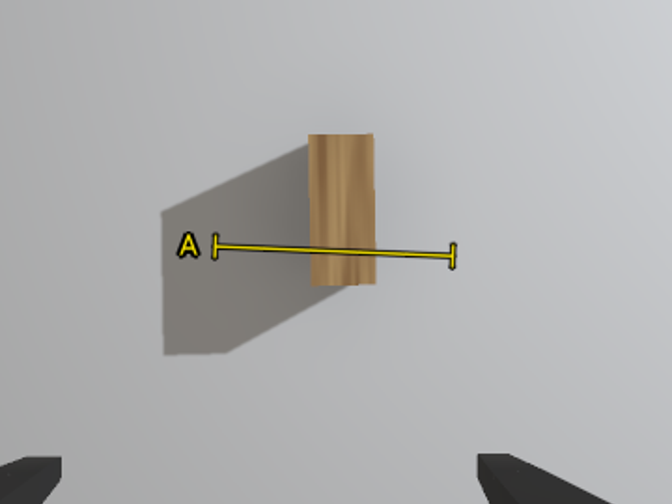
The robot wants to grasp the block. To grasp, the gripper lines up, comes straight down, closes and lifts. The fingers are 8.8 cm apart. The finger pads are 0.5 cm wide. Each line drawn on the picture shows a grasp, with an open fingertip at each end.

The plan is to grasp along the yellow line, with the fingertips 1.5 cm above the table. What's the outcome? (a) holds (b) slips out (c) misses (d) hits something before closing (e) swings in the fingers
a
